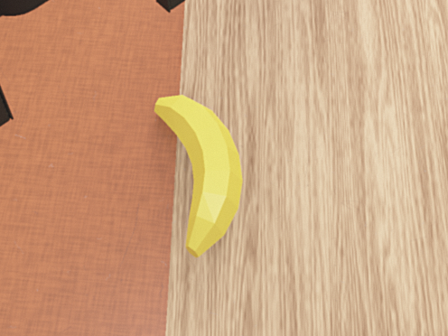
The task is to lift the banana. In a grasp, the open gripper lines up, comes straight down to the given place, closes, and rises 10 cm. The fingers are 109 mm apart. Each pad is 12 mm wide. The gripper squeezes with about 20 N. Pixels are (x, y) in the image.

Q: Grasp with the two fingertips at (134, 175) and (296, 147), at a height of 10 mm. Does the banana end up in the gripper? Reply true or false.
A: true
